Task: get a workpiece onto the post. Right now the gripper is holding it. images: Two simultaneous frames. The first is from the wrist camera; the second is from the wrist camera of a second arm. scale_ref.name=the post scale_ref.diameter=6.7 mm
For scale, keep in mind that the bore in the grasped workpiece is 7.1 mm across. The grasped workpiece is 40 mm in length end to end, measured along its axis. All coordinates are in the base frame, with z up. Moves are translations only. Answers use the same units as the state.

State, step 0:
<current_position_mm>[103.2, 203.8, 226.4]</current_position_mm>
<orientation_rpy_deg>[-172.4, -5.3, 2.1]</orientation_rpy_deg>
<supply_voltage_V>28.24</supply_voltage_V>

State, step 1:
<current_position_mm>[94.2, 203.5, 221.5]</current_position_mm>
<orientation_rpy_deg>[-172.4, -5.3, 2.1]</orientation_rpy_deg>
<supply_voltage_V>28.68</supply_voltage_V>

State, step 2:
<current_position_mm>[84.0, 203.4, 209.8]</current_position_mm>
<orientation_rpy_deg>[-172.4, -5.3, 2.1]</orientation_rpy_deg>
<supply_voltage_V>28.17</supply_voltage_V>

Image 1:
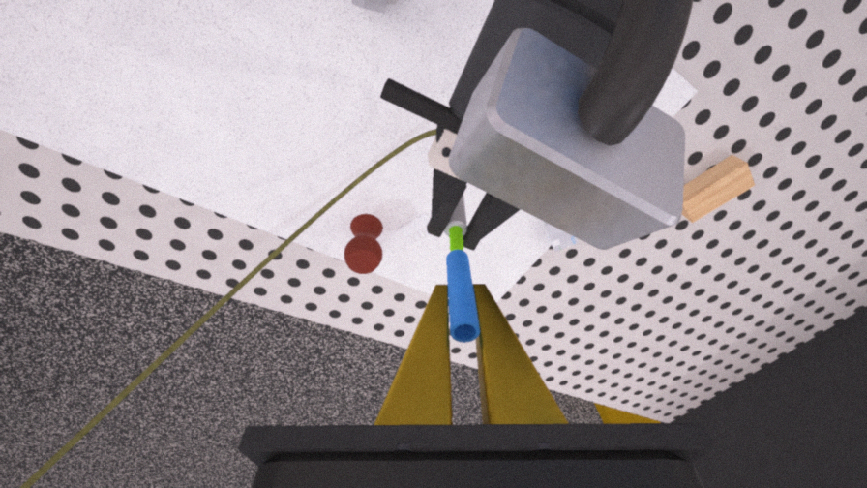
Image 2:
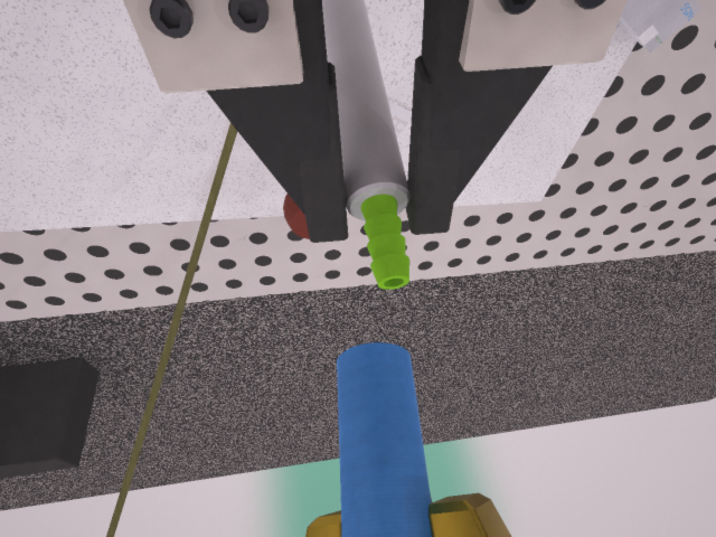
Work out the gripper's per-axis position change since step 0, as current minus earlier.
[-19.2, -0.4, -16.6]
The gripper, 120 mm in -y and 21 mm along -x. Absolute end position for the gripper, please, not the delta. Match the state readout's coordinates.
[63.0, 83.4, 209.8]
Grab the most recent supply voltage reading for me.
28.17 V
